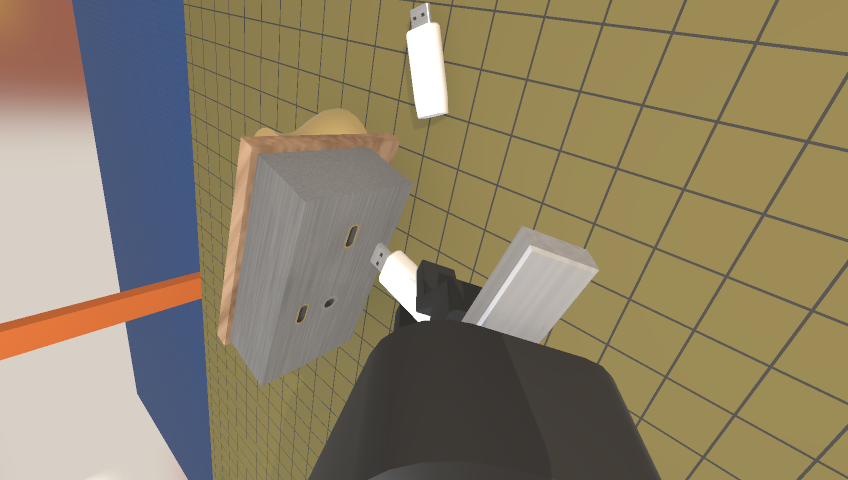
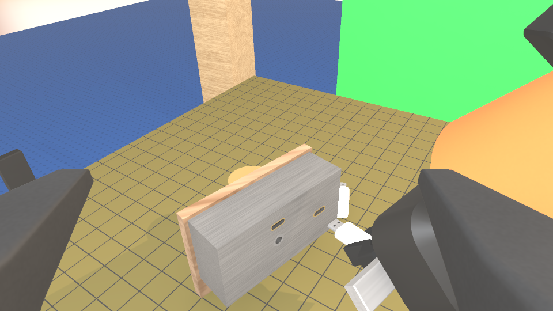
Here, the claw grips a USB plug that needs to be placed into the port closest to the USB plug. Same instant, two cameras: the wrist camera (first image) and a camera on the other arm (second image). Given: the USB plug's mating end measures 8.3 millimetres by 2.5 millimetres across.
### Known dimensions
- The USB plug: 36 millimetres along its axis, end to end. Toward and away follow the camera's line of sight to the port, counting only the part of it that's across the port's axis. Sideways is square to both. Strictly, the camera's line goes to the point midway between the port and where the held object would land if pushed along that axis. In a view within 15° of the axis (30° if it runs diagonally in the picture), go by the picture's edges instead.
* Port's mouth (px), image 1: (351, 236)
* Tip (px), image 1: (375, 251)
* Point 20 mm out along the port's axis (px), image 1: (391, 275)
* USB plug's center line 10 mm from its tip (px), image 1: (395, 271)
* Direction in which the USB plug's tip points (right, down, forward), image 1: [-0.67, -0.61, 0.42]
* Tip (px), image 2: (331, 222)
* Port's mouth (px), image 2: (319, 211)
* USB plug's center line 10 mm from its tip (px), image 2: (345, 232)
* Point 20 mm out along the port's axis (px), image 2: (346, 229)
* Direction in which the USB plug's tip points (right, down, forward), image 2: [-0.67, -0.39, 0.63]
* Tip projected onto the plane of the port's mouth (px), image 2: (319, 214)
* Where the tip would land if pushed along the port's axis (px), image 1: (357, 234)
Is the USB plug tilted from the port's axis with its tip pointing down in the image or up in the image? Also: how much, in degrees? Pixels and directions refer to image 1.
0°
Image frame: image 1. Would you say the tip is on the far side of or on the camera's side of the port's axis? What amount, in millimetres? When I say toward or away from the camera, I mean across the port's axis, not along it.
Far side, 1.8 mm
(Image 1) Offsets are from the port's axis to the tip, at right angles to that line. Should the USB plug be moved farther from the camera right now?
No
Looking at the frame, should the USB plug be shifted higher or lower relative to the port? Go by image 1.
Lower
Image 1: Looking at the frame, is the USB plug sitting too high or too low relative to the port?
Too high
